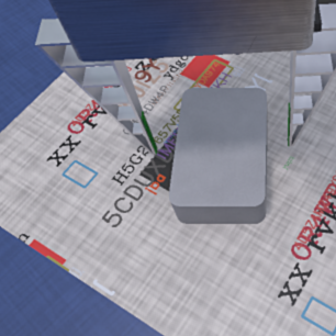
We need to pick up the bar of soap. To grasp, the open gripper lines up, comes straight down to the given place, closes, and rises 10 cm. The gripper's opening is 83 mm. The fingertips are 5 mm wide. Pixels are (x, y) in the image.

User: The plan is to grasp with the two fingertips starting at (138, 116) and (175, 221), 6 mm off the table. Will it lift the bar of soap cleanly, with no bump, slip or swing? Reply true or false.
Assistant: false
